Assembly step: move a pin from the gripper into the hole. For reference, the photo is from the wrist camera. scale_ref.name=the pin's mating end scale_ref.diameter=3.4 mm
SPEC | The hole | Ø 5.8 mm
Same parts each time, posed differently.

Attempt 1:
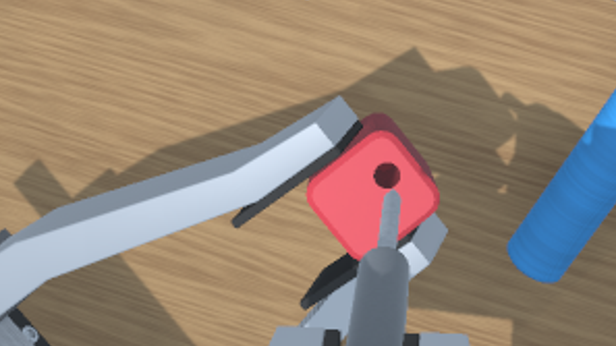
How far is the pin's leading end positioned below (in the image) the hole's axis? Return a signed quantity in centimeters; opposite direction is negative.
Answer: -0.1
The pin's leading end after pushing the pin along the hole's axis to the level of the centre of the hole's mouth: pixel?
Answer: (389, 170)
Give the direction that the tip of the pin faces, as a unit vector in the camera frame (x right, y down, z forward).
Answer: [0.00, -0.32, 0.95]

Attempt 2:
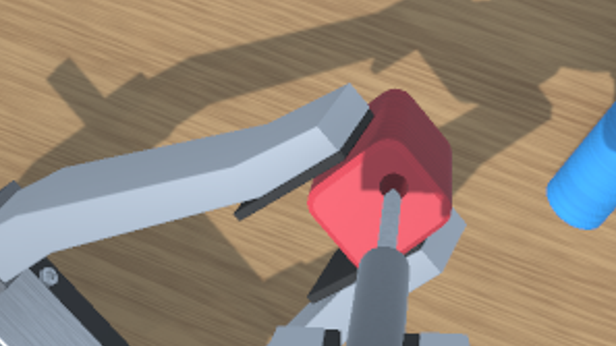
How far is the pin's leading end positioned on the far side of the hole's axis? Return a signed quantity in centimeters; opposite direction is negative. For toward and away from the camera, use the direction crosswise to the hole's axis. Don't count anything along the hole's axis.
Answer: 0.0
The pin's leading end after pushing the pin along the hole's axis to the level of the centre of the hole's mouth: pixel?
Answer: (393, 186)
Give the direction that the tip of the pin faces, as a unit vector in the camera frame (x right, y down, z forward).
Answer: [0.00, -0.32, 0.95]
